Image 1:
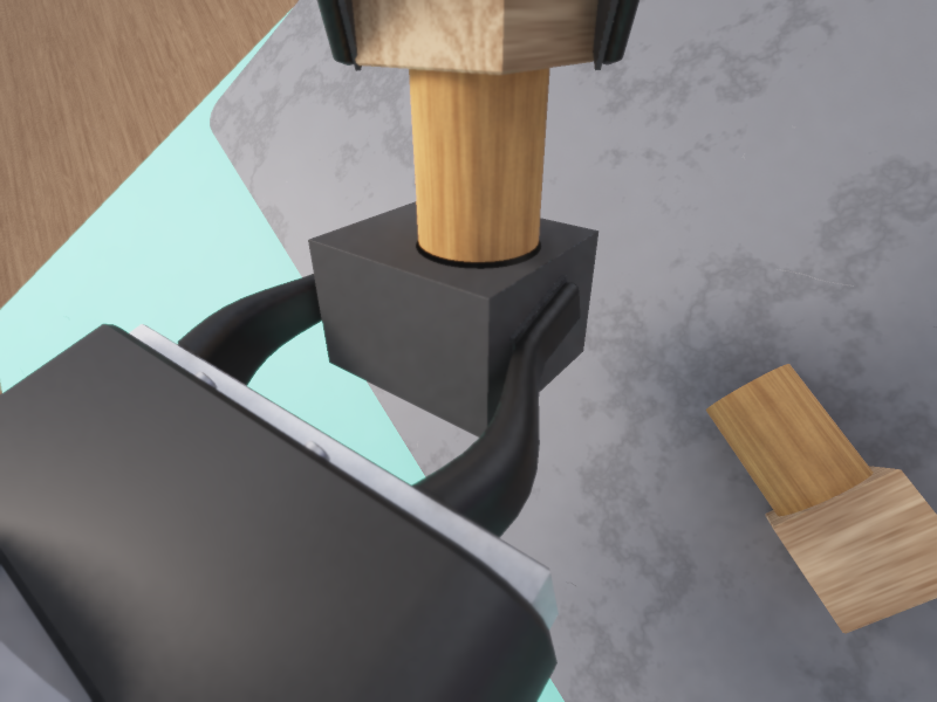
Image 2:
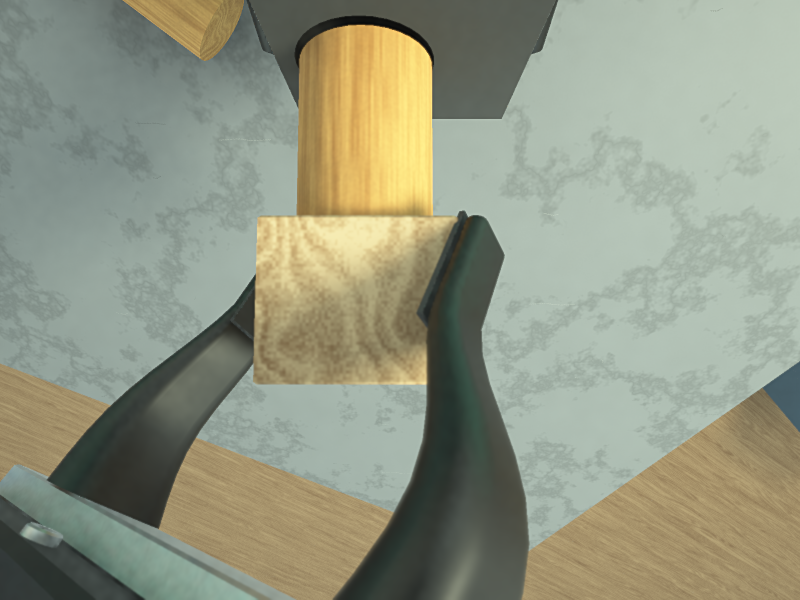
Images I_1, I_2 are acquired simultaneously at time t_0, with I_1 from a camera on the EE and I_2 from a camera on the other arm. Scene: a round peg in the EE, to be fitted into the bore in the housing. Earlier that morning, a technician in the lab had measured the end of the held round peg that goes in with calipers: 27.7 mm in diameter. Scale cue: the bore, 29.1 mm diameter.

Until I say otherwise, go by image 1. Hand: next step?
It's lined up and straight, so push it straight in.
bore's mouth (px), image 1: (478, 243)
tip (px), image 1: (478, 238)
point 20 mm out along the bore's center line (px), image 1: (478, 154)
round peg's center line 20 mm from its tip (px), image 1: (478, 148)
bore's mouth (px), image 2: (365, 63)
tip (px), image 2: (366, 69)
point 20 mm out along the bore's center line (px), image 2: (364, 155)
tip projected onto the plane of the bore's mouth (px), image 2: (366, 64)
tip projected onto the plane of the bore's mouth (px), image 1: (478, 243)

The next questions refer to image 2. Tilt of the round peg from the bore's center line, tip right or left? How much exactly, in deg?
0°
